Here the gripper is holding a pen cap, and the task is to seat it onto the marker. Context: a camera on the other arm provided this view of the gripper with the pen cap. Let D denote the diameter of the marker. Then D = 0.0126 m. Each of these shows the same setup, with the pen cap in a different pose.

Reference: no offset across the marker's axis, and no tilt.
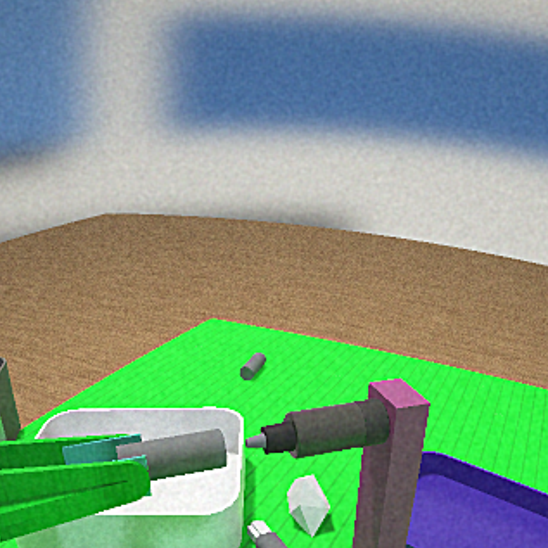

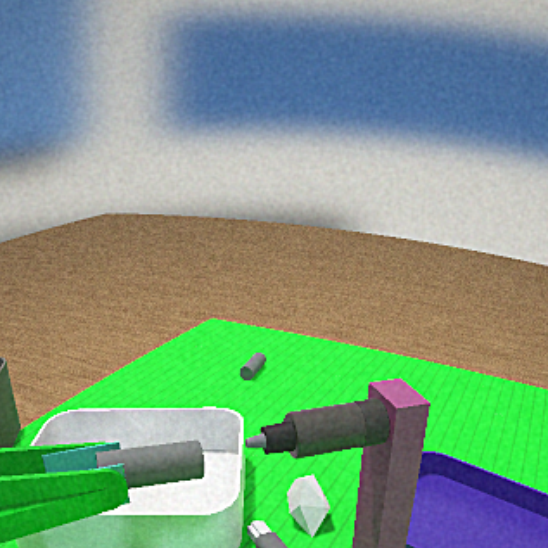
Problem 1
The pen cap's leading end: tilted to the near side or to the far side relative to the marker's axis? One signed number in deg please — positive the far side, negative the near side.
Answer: 5
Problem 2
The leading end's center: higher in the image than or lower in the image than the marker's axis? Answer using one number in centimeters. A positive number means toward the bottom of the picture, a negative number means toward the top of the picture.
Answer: 0.29
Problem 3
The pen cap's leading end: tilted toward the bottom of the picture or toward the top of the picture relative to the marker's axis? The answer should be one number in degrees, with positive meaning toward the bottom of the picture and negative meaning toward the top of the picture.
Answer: 3
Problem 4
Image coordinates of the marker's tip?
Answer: (246, 443)

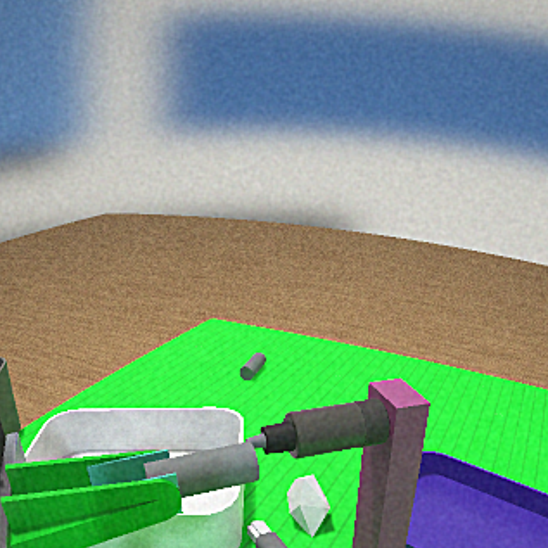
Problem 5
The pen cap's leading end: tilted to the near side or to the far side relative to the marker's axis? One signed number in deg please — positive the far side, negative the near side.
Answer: -1
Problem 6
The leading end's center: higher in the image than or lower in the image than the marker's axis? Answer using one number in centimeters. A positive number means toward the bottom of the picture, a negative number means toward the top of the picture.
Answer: 0.72
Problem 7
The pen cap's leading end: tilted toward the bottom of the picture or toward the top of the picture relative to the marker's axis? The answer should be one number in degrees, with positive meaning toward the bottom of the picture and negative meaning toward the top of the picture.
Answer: -2
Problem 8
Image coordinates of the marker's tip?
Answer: (246, 443)

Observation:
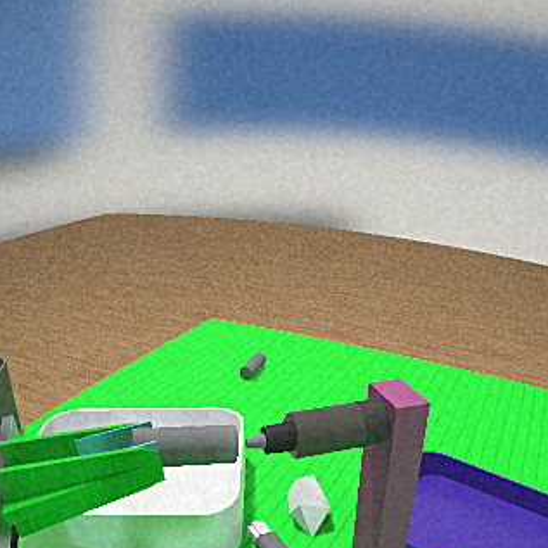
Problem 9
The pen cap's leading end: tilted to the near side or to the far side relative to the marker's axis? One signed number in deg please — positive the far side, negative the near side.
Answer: 4
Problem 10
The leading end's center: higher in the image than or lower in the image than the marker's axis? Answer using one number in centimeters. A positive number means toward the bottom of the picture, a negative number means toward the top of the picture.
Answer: -0.08
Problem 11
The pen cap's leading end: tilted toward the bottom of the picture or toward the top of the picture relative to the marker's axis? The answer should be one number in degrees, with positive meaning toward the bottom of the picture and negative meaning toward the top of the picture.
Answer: 7
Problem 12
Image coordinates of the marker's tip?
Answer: (246, 443)

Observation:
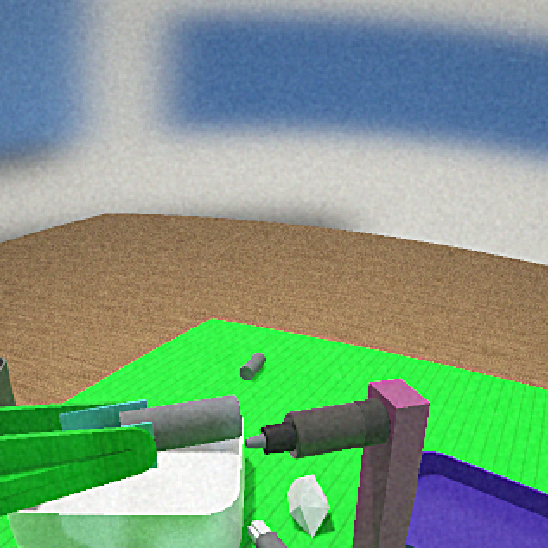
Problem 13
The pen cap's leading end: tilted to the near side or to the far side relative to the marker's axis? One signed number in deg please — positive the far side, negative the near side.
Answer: 0
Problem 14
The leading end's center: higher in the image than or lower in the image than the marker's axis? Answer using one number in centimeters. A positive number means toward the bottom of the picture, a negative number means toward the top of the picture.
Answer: -1.09
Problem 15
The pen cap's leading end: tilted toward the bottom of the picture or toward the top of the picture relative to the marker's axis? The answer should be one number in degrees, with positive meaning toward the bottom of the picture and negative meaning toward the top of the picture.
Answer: 0
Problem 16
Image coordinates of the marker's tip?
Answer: (246, 443)
